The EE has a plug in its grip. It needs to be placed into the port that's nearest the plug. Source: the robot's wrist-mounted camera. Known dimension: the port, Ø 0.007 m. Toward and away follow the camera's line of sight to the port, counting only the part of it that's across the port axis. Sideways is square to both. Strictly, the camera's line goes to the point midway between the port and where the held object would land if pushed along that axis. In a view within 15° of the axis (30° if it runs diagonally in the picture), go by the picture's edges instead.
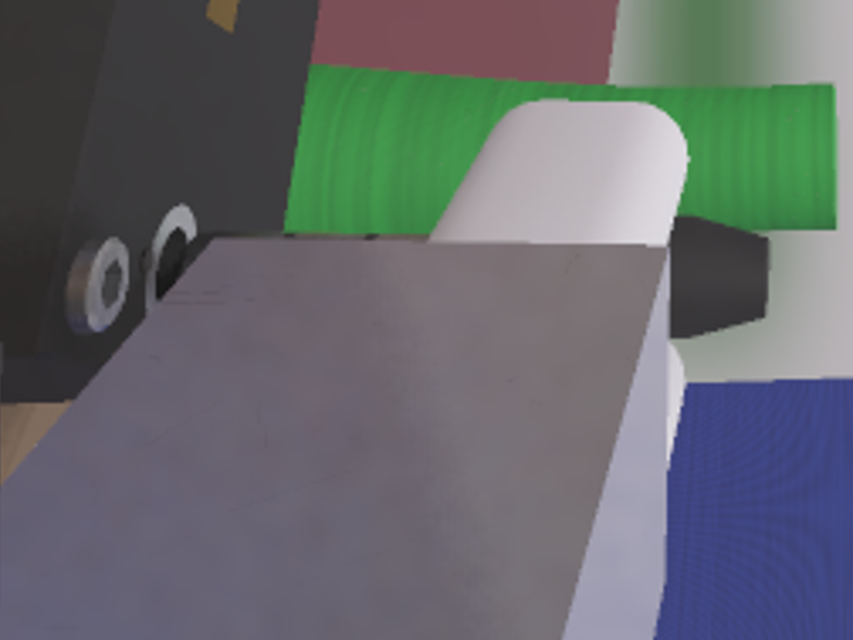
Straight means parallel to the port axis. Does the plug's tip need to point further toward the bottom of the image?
Yes

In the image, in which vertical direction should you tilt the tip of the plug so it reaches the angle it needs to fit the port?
Down

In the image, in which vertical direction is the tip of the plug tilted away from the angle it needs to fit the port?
Up
